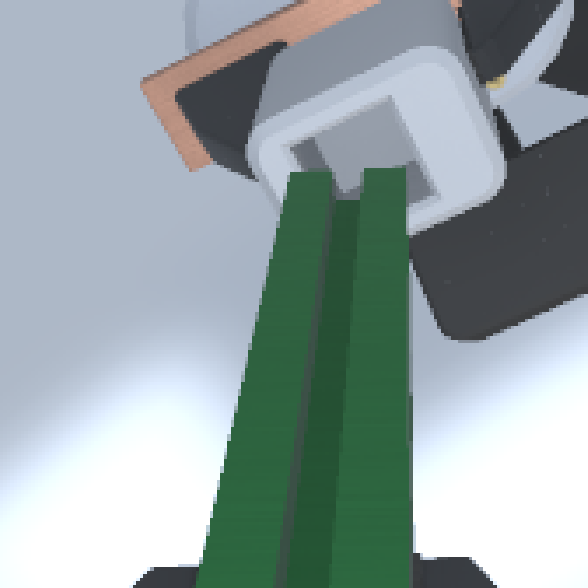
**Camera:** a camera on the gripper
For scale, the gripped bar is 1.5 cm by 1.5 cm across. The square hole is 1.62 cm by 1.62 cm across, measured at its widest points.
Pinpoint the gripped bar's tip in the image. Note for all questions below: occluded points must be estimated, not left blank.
(351, 223)

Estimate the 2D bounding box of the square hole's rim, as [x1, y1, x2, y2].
[289, 102, 434, 240]

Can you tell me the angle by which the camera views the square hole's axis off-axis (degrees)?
20°

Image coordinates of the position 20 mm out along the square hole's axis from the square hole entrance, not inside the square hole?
(359, 225)

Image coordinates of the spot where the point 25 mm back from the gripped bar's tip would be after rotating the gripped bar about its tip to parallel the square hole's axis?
(346, 307)

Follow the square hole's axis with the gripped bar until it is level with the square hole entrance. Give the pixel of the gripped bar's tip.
(355, 159)

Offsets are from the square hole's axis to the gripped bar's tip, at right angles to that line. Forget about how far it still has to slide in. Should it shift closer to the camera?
No

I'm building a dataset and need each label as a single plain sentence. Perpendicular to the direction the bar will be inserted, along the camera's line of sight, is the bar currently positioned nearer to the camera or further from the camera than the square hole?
It is positioned nearer to the camera.

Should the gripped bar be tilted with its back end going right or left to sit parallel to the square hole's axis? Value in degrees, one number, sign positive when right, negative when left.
1

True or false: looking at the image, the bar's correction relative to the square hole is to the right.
True

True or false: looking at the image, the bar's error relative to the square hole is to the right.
False

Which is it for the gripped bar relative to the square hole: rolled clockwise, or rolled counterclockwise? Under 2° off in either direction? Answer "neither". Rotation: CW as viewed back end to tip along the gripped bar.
Clockwise

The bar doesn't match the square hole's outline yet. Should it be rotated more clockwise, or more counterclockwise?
It should be rotated more counterclockwise.

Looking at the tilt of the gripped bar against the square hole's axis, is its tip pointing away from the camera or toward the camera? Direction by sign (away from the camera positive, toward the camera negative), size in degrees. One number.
1

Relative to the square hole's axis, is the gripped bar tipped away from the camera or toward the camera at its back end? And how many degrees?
Toward, 1°

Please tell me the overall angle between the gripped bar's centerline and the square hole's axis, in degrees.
1°
